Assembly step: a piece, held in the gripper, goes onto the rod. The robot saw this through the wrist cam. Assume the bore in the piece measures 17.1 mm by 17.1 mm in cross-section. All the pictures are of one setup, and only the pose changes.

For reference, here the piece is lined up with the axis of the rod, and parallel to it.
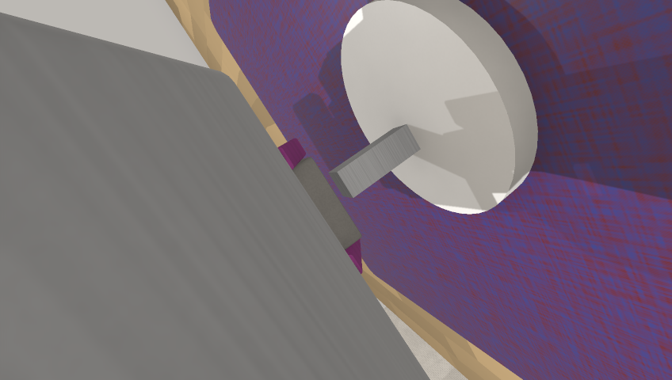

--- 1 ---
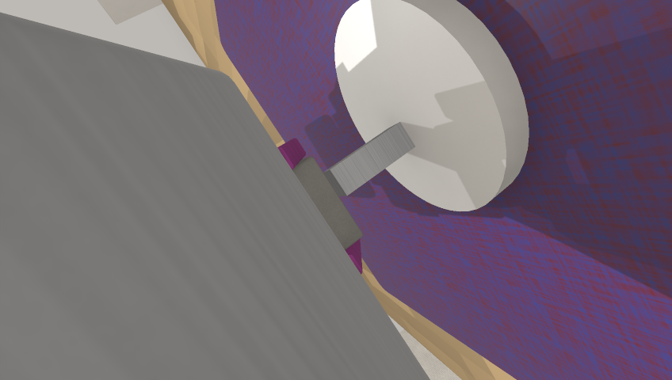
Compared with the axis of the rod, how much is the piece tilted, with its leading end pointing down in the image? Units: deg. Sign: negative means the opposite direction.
-1
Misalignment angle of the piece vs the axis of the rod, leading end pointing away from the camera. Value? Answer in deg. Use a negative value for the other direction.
1
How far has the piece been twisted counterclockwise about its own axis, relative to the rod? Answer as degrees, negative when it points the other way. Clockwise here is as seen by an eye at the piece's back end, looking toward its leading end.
-5
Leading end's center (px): (325, 195)
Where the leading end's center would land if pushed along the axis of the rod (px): (336, 187)
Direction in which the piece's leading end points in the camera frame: [0.78, -0.57, 0.25]
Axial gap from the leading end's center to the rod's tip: 7.0 mm

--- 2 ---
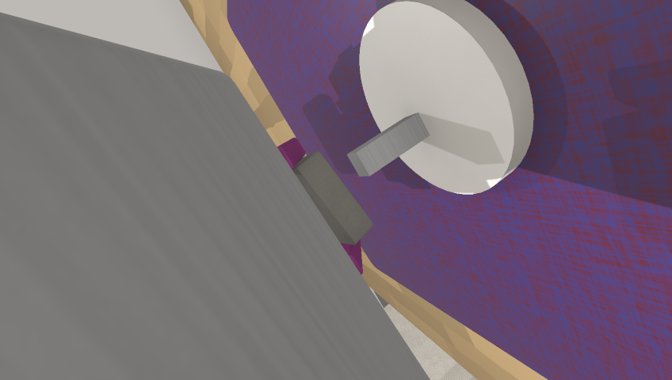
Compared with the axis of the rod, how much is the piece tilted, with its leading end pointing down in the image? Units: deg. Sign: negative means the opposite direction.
-8
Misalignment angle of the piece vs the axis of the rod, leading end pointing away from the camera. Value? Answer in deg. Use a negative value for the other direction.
10
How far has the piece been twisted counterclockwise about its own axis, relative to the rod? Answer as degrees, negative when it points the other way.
0
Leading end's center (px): (326, 192)
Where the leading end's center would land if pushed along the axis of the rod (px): (369, 164)
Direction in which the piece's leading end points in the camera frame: [0.67, -0.62, 0.41]
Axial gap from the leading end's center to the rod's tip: 26.1 mm

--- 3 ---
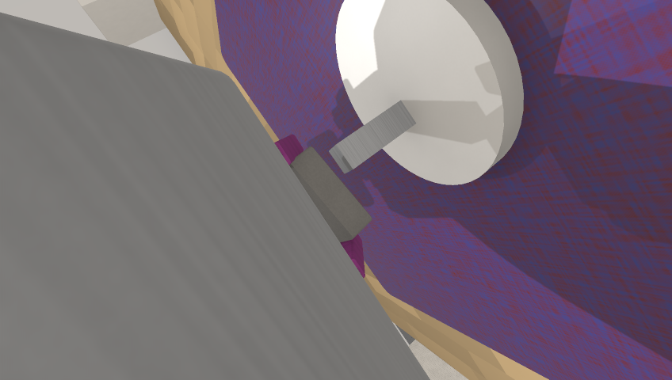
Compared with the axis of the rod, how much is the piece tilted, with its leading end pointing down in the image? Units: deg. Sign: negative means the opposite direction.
-4
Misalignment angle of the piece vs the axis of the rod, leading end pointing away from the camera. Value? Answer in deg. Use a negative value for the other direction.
9
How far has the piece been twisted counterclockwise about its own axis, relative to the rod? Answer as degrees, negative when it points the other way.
3
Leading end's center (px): (327, 193)
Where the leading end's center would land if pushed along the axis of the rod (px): (352, 174)
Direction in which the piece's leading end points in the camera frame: [0.69, -0.60, 0.41]
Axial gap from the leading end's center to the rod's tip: 16.3 mm

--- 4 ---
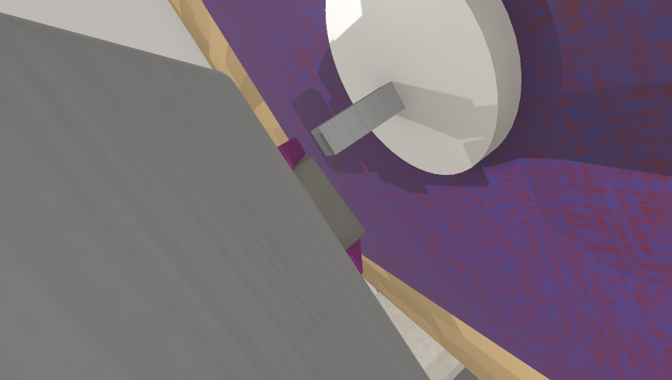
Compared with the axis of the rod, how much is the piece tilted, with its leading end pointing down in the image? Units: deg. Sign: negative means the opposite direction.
-4
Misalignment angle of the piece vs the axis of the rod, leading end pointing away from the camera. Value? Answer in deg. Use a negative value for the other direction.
2
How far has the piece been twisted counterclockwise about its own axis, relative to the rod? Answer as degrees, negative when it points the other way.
2
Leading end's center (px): (325, 194)
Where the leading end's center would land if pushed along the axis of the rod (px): (345, 180)
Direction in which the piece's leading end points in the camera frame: [0.75, -0.61, 0.27]
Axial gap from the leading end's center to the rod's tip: 12.5 mm

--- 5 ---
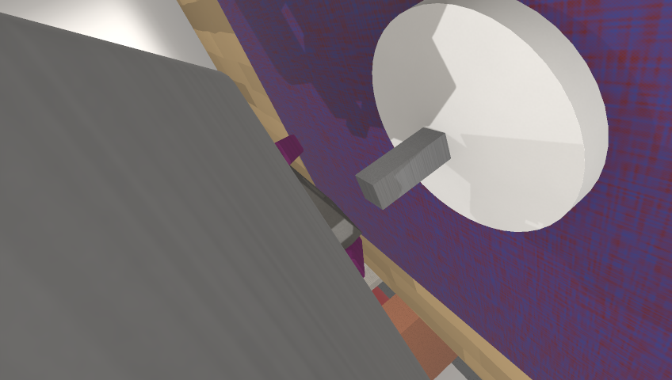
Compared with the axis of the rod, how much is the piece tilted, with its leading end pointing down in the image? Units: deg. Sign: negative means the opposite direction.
-13
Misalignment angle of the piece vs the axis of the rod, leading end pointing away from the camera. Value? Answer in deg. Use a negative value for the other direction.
-15
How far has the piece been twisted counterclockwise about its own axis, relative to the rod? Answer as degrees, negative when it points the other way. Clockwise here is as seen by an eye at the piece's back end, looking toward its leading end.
6
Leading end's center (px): (318, 192)
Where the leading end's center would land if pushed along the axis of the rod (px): (346, 172)
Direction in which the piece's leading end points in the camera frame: [0.67, -0.75, -0.02]
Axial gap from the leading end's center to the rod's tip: 17.2 mm

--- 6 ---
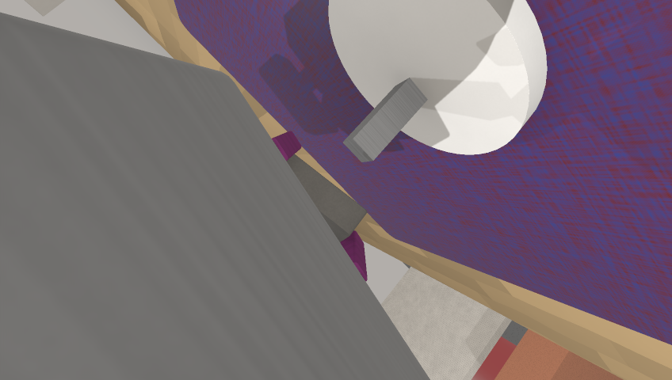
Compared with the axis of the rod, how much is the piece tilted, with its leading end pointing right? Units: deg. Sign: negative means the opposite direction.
-3
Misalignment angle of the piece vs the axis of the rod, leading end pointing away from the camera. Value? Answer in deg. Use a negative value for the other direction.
5
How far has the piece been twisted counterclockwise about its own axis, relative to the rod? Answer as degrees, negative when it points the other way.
18
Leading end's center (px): (324, 192)
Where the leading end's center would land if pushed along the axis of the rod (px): (359, 153)
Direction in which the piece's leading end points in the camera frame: [0.61, -0.75, 0.27]
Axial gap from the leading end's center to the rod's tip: 26.3 mm

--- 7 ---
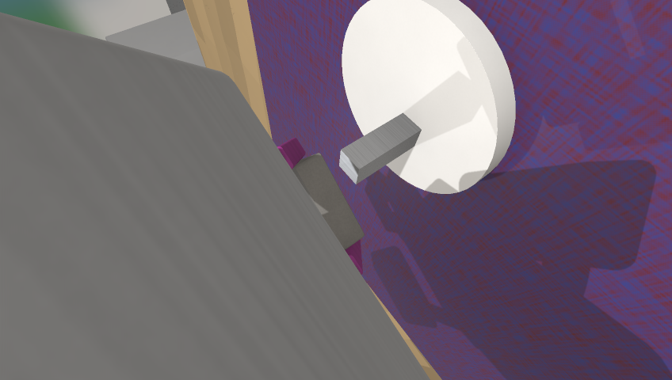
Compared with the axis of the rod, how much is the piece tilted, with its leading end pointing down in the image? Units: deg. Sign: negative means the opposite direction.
1
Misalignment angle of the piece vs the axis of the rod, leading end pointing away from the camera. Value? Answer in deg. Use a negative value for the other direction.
0
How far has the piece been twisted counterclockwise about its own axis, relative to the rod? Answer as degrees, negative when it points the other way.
-34
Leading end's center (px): (326, 195)
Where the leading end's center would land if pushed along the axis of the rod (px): (357, 175)
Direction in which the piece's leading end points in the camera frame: [0.80, -0.50, 0.34]
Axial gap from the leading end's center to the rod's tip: 19.5 mm
